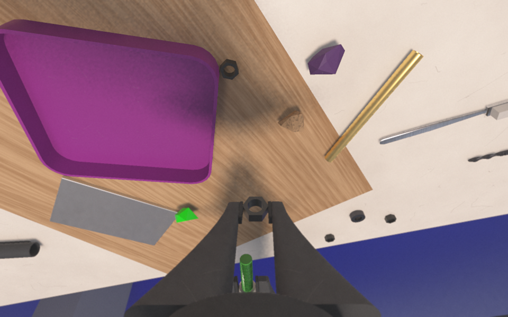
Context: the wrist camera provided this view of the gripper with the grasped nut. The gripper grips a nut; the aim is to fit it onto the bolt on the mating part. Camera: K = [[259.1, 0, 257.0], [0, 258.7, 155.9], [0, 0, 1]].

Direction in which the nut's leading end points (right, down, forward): [0.00, 0.73, 0.69]
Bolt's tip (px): (245, 258)
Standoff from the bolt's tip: 29 mm

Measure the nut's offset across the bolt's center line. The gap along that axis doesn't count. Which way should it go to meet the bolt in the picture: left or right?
Left

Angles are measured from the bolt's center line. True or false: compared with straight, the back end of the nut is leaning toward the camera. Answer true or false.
true

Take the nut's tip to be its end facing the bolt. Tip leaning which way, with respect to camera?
Away from the camera.

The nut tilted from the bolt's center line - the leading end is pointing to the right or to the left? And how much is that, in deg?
0°
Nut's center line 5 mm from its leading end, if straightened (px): (255, 206)
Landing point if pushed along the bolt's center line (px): (256, 245)
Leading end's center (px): (255, 212)

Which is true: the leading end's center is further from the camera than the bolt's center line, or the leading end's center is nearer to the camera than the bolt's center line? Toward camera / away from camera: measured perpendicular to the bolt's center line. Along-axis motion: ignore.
Further

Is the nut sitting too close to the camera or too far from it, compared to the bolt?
Too far
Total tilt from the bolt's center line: 11°
